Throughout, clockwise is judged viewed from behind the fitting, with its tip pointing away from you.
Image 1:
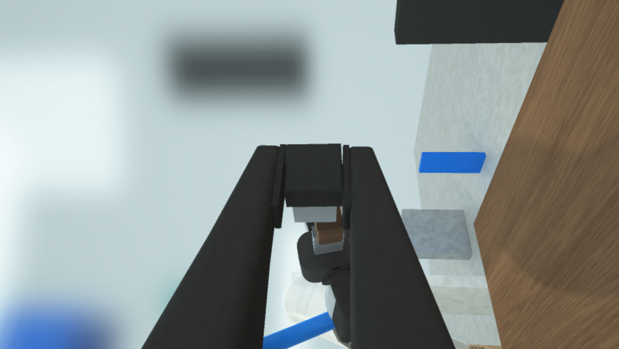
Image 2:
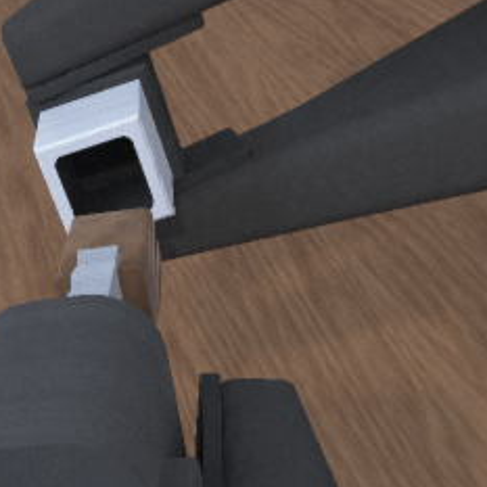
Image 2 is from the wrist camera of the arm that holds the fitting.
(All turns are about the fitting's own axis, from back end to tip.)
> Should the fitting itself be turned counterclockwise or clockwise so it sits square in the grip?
clockwise
